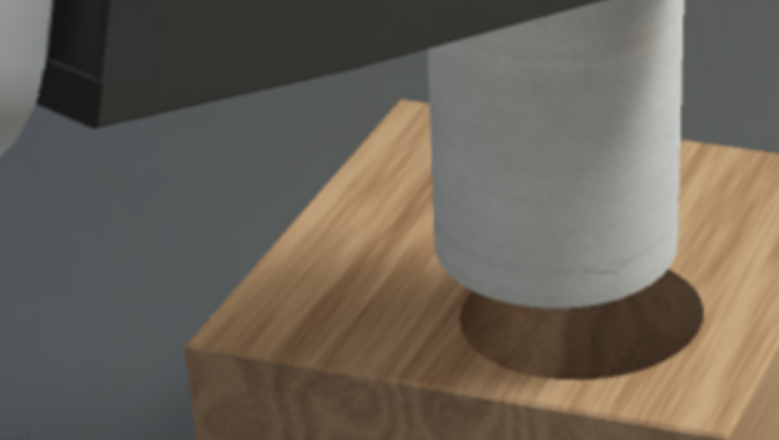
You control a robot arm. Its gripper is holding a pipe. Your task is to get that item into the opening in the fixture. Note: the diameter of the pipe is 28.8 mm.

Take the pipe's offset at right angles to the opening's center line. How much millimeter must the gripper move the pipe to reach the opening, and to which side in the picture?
2.7 mm to the right
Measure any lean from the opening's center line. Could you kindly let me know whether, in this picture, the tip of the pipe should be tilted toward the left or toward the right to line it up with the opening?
The tip should be tilted toward the right.
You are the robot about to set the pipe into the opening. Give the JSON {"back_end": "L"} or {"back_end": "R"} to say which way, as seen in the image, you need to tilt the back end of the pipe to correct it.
{"back_end": "L"}
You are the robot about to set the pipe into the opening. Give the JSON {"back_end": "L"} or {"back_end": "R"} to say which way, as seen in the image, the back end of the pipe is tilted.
{"back_end": "R"}
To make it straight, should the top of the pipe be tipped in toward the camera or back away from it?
It should be tipped 2 degrees back away from the camera.
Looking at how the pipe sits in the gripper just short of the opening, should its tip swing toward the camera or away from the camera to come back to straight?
Its tip should swing 2° toward the camera.
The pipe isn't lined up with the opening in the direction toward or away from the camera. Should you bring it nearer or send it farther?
Farther
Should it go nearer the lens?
No
